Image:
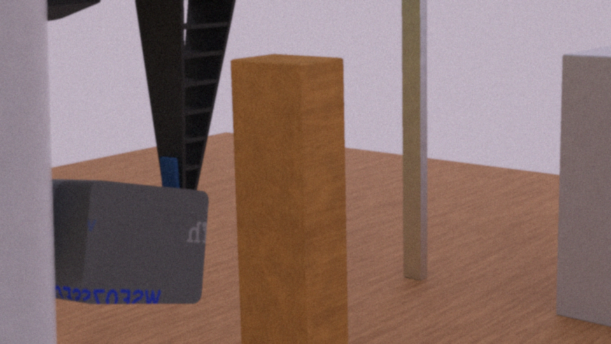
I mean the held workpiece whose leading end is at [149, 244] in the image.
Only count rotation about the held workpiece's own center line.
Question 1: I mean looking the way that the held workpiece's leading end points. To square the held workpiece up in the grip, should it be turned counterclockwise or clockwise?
Clockwise
